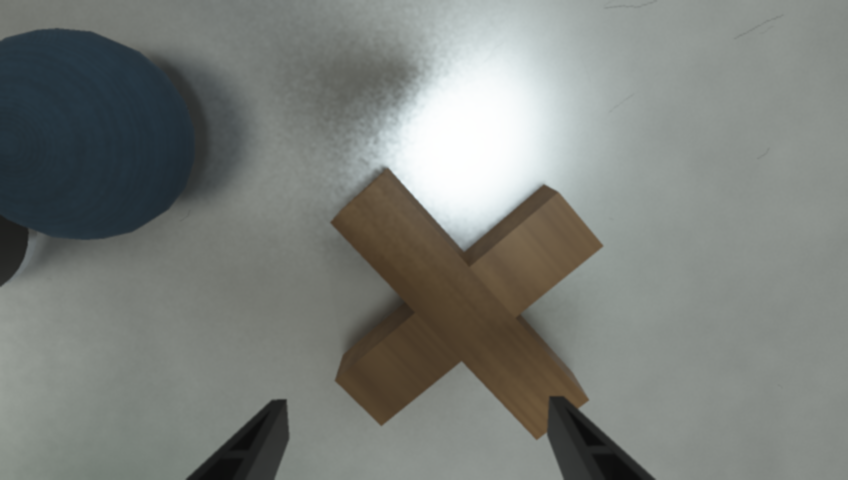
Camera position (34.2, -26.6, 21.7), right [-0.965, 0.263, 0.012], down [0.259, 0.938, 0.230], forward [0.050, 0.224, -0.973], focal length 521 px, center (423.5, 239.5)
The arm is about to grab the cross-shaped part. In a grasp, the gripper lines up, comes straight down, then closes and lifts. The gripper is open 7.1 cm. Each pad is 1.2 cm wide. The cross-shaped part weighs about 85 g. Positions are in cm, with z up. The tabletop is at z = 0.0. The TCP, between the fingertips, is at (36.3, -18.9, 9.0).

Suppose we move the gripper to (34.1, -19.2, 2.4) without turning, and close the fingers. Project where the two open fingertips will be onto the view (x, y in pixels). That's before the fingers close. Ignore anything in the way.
(380, 304) and (561, 302)

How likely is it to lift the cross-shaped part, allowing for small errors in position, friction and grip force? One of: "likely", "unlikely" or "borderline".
borderline

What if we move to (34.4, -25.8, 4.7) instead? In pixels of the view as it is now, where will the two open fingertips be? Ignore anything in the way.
(307, 144) and (528, 142)

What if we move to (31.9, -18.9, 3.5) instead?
(435, 307) and (626, 305)

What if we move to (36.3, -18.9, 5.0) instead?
(315, 355) and (520, 352)

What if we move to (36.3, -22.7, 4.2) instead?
(285, 244) and (491, 243)
